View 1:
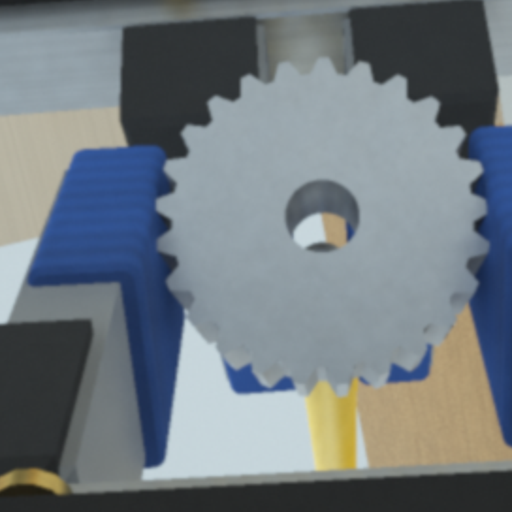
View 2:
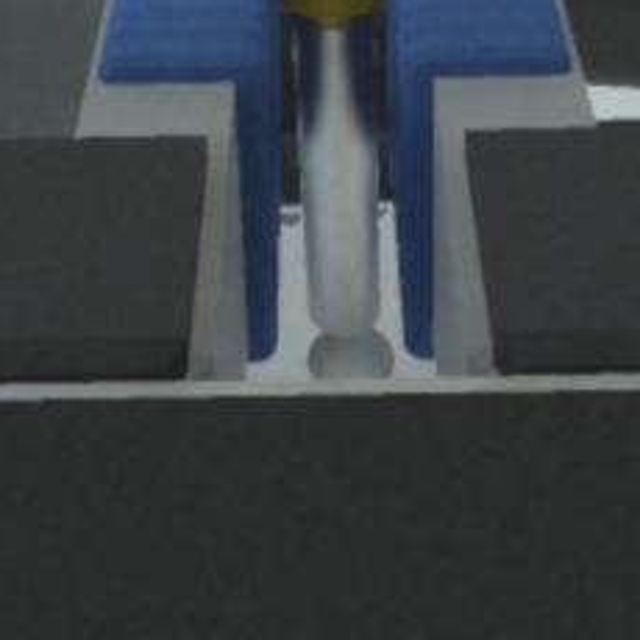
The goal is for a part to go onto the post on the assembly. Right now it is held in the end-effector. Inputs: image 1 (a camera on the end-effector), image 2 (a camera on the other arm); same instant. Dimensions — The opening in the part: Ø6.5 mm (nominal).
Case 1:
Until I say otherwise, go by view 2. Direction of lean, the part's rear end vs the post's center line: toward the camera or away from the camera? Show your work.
Leading end at [351, 359]
10 mm back along its center line: [353, 430]
If it were straight, that would be at [354, 448]
The difference has a component of 17.3 px away from the camera
At about 10.38 px/mm, that's 17.3 / 10.38 = 1.7 mm
Its rear end leans asin(1.7 / 10) = 10° that way, so its leading end points toward the camera
Final answer: away
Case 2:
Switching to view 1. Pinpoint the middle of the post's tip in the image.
[321, 263]
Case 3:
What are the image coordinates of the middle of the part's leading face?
[324, 245]
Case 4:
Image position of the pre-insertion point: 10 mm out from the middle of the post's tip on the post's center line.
[319, 224]
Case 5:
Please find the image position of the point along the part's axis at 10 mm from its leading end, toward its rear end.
[322, 222]
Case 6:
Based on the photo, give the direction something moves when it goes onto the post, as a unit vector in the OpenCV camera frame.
[0.03, 0.40, 0.91]
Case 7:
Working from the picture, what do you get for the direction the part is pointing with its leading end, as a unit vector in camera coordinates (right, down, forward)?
[0.02, 0.25, 0.97]
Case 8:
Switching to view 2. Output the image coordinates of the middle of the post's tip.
[344, 318]
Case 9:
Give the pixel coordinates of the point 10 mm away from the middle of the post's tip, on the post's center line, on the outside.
[348, 410]
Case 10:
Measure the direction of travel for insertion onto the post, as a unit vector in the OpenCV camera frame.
[-0.05, -0.84, -0.54]
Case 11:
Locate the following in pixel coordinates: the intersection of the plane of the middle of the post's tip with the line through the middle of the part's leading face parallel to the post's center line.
[349, 321]
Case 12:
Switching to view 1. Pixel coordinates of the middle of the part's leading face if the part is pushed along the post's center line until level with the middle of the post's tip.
[325, 260]
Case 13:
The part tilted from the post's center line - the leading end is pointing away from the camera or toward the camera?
away
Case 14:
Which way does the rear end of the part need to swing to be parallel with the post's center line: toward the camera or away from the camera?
away
